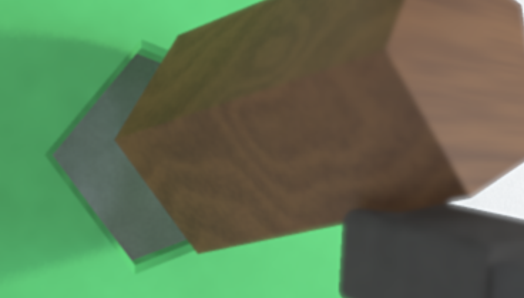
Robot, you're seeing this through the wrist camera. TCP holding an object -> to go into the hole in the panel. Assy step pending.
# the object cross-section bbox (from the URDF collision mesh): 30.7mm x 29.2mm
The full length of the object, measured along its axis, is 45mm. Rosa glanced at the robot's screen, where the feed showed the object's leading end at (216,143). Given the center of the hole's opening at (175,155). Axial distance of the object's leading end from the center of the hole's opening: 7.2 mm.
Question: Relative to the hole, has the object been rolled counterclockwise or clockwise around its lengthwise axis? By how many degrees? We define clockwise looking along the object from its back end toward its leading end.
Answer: Counterclockwise, 1 deg

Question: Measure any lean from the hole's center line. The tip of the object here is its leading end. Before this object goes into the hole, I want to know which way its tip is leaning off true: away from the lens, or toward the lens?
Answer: Toward the lens

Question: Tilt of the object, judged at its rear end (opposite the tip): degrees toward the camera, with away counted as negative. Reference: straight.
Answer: -17°

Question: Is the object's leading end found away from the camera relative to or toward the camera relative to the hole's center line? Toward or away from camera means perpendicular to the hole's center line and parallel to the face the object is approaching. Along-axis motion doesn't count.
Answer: Away

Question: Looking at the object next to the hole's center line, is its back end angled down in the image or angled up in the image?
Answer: Up

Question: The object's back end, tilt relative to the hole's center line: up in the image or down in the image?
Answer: Up
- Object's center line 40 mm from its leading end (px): (439,76)
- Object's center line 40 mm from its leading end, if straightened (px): (370,131)
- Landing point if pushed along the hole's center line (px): (196,144)
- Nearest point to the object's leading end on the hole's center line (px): (195,154)
